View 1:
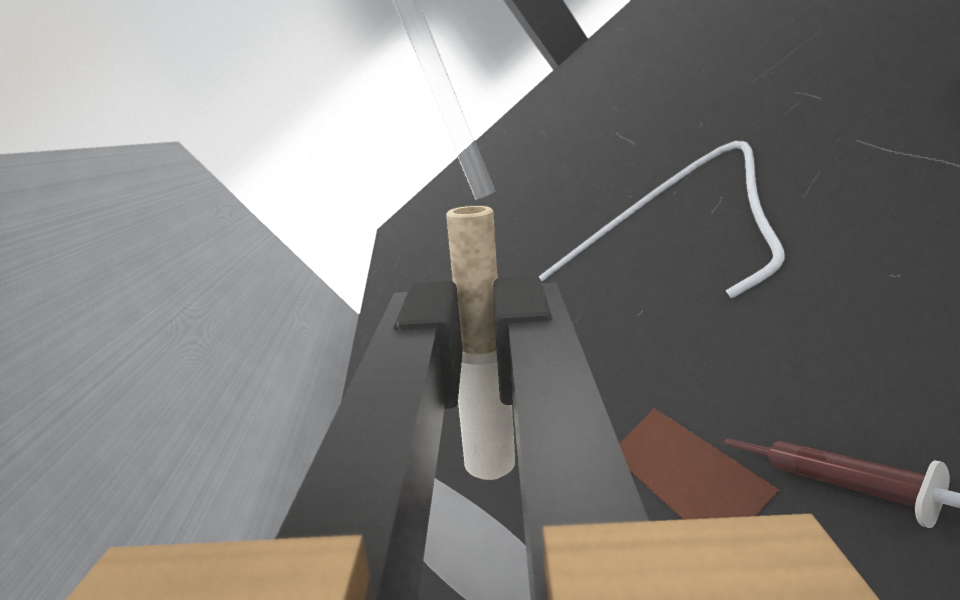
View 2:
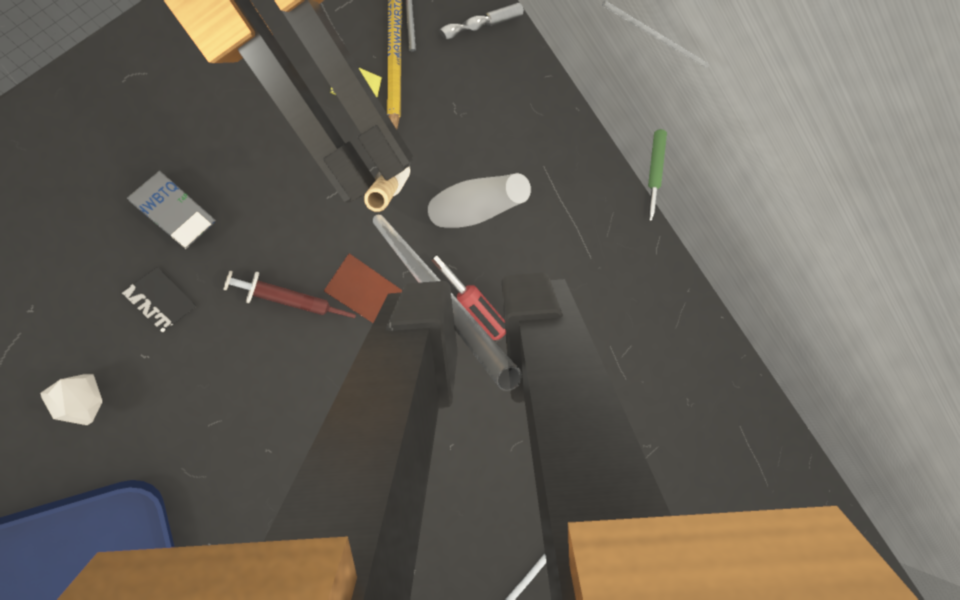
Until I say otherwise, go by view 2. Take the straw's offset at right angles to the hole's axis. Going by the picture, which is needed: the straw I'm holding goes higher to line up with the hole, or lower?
higher

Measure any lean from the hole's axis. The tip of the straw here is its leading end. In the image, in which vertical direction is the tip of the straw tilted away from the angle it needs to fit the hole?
Down

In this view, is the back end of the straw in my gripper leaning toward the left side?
No

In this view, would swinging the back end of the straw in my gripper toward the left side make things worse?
No

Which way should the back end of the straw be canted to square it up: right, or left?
It should be canted left.

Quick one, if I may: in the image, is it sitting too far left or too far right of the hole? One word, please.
right

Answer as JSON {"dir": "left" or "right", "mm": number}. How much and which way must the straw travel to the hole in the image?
{"dir": "left", "mm": 1}

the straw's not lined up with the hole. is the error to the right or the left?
to the right
